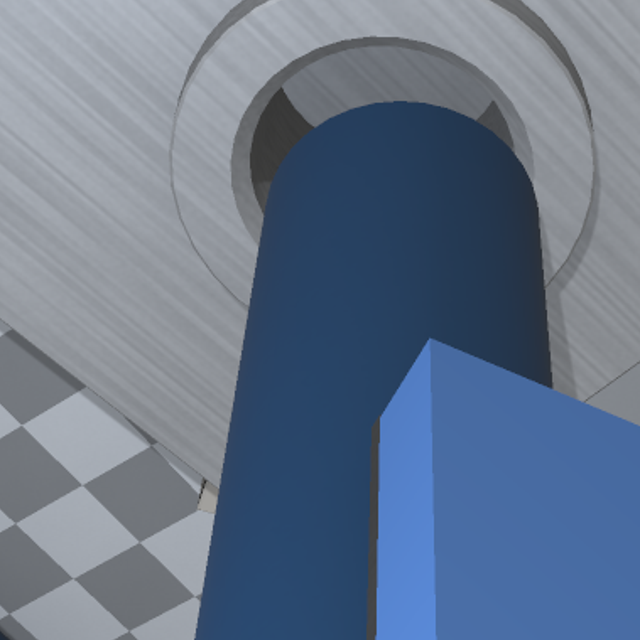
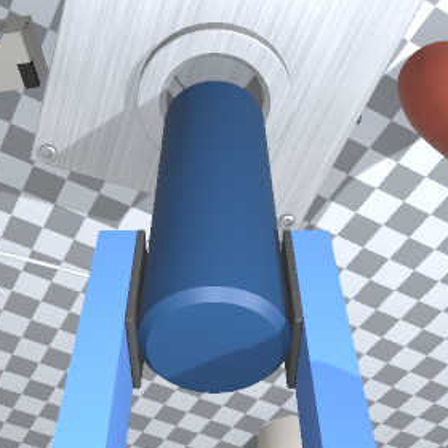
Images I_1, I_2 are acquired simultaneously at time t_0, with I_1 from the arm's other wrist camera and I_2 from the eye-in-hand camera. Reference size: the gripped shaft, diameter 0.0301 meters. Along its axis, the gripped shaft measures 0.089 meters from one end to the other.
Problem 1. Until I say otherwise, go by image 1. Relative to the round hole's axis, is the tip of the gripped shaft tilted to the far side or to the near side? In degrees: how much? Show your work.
Tip at (402, 216)
30 mm back along its center line: (396, 371)
If it were straight, that would be at (396, 371)
The difference has a component of 0.0 px to the near side
At about 8.43 px/mm, that's 0.0 / 8.43 = 0.0 mm
Its back end leans asin(0.0 / 30) = 0° that way
Final answer: 0 degrees
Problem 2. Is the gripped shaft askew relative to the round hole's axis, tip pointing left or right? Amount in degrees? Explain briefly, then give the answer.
Tip at (402, 216)
30 mm back along its center line: (396, 371)
If it were straight, that would be at (396, 371)
The difference has a component of 0.0 px right
At about 10.29 px/mm, that's 0.0 / 10.29 = 0.0 mm
Its back end leans asin(0.0 / 30) = 0° that way
Final answer: 0 degrees
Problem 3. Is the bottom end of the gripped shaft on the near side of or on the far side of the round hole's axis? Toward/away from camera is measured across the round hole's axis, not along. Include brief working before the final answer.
Image 1: tip at (402, 216), round hole at (382, 178)
Image 2: tip at (214, 123), round hole at (214, 105)
Let g be the gap along the axis, d the offset away from image 1's camera, and s the offset to the right in image 1
s ≈ 2.4 mm
In image 1 it looks 4.1 mm out along the axis: 0.48 g + 0.88 d - 0.01 s = 4.1
In image 2 it looks -0.2 mm across the axis (right is positive): -0.91 d + 0.41 s = -0.2
Solving: g = 6.2 mm, d = 1.3 mm
Final answer: far side
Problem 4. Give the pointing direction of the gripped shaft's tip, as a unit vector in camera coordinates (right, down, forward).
[0.02, -0.60, 0.80]
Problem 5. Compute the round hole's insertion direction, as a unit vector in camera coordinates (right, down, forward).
[0.02, -0.60, 0.80]
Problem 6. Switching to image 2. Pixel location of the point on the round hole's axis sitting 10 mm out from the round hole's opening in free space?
(214, 121)
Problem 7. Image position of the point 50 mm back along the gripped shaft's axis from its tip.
(214, 225)
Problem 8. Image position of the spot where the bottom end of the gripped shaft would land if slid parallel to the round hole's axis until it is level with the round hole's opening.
(214, 113)
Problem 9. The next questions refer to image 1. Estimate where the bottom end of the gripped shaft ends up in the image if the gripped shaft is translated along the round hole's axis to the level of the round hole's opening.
(403, 189)
